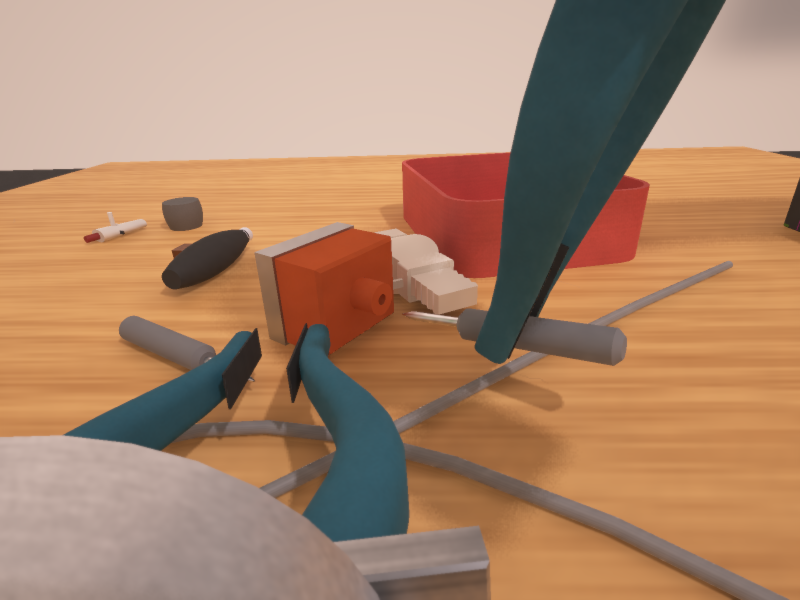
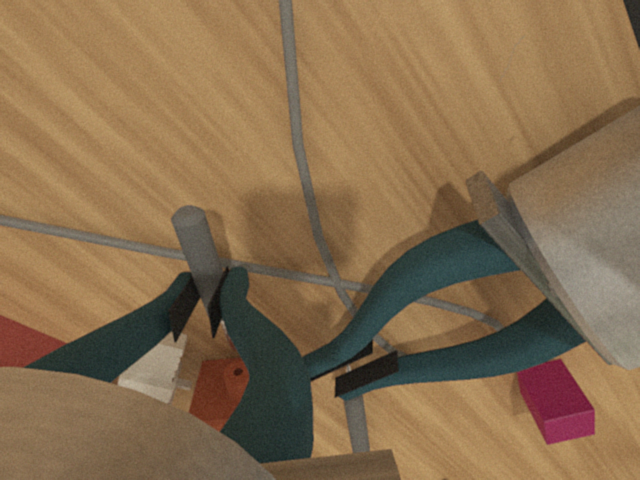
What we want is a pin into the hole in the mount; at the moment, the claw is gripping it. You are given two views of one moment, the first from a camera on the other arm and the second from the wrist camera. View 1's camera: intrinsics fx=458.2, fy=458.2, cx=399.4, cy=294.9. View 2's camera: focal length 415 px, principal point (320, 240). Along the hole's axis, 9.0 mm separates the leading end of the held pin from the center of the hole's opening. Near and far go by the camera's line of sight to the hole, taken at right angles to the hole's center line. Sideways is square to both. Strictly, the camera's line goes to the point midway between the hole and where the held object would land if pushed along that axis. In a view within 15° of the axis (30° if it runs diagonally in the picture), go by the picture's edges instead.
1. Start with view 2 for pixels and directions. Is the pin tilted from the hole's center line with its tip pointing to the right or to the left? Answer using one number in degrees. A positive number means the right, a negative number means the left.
3
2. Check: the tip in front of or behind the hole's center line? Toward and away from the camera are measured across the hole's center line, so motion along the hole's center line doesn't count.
behind
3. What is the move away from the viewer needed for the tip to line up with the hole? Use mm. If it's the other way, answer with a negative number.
-3.4
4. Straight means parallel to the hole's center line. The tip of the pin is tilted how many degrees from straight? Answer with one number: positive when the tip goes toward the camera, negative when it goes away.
-8°
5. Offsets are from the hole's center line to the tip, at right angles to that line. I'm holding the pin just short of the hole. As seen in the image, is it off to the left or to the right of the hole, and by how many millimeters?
To the right, 1.0 mm
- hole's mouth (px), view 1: (382, 299)
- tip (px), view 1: (402, 314)
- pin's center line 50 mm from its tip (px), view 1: (537, 334)
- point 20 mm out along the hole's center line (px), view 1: (427, 313)
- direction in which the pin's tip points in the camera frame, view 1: [-0.80, -0.10, 0.60]
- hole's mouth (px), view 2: (237, 371)
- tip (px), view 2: (234, 350)
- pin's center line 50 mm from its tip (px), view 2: (205, 266)
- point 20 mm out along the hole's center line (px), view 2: (228, 338)
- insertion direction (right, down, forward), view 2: [0.07, 0.84, 0.54]
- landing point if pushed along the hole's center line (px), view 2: (238, 365)
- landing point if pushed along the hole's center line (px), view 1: (382, 307)
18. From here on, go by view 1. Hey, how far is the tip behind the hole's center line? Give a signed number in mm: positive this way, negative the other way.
2.0
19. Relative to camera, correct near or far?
Near
